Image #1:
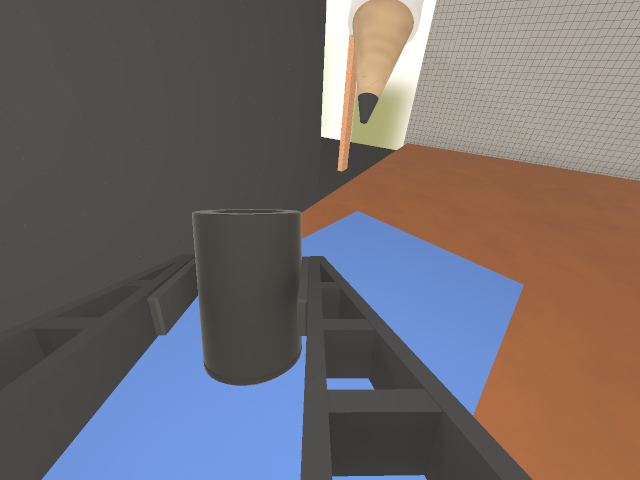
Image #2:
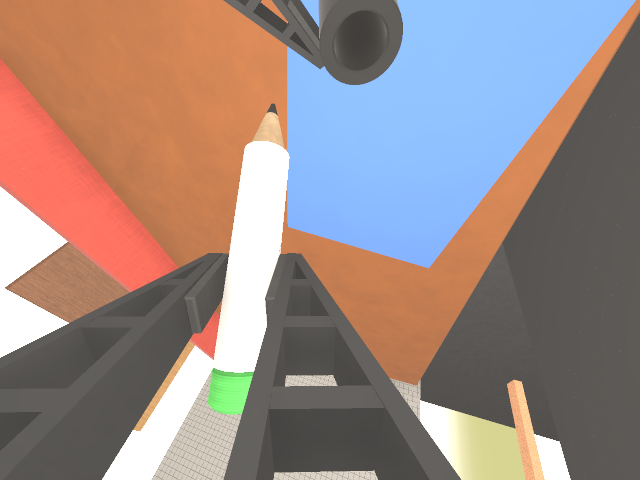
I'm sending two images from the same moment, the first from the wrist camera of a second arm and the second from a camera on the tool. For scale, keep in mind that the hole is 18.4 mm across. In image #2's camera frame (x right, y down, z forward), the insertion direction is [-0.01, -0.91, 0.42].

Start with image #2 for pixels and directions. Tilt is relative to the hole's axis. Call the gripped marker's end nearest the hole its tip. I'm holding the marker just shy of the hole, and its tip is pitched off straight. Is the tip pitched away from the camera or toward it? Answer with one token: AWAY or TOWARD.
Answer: TOWARD
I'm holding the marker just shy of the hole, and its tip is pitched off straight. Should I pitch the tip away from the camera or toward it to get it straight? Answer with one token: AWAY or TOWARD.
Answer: AWAY
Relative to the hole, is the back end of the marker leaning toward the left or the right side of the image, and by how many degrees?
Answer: Toward the left side, 4 degrees
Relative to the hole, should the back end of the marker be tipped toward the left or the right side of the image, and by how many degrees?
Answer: Toward the right side, 4 degrees
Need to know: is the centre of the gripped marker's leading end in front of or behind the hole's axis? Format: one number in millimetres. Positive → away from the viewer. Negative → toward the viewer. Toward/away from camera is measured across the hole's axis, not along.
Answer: 8.2
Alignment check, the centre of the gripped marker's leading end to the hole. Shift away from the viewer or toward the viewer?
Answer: toward
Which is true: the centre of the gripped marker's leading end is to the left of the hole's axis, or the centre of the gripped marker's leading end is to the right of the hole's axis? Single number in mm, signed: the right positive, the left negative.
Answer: -31.0
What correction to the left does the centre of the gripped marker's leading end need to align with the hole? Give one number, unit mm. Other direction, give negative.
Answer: -31.0
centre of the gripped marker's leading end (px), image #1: [363, 122]
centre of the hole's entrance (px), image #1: [249, 211]
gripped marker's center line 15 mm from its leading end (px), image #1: [377, 49]
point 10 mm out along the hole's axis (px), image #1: [248, 174]
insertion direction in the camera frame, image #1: [-0.01, 0.99, 0.17]
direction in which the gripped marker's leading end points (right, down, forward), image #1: [-0.19, 0.98, 0.06]
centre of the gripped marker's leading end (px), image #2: [273, 104]
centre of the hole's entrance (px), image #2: [360, 44]
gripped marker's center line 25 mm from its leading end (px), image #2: [265, 169]
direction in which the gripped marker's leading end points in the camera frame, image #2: [0.05, -0.97, 0.24]
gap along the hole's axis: 19.8 mm
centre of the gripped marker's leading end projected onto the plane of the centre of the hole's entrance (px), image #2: [276, 70]
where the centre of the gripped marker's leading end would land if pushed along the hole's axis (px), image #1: [360, 215]
